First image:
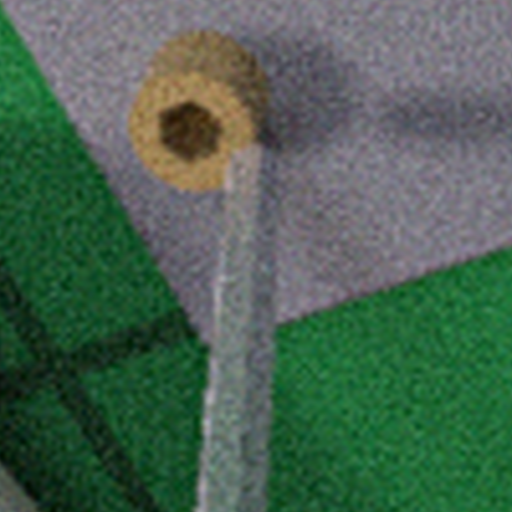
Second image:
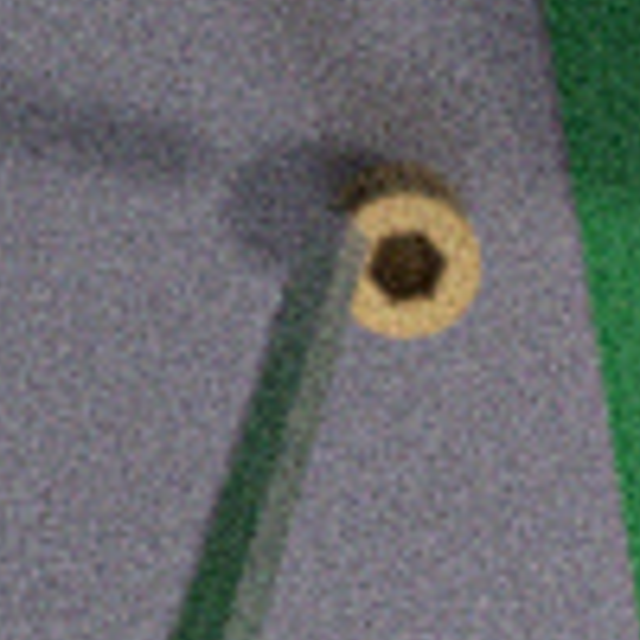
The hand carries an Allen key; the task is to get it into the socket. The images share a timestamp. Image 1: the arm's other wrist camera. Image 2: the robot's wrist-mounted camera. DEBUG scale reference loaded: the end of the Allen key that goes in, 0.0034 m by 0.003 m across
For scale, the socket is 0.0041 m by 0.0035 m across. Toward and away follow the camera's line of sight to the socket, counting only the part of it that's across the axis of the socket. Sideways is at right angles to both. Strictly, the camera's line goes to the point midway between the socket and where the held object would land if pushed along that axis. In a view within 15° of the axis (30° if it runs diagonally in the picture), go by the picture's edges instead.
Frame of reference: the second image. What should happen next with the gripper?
Tilt the Allen key's rear end 10° right, pivoting on its tip. Twist it 9° counterclockwise, as seen from its rear end. Move the Allen key 0.32 cm right and 0.27 cm to the far side. Then push it straight in.
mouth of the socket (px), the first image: (191, 133)
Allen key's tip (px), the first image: (254, 169)
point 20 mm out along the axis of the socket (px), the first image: (113, 325)
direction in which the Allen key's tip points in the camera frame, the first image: [0.00, -0.68, 0.73]
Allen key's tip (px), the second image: (335, 240)
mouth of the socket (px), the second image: (406, 267)
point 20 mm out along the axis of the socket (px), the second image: (442, 427)
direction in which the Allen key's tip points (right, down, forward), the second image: [0.00, -0.53, 0.85]
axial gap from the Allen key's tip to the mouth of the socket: 0.17 cm
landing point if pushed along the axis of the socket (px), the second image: (333, 228)
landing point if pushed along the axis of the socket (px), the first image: (260, 154)
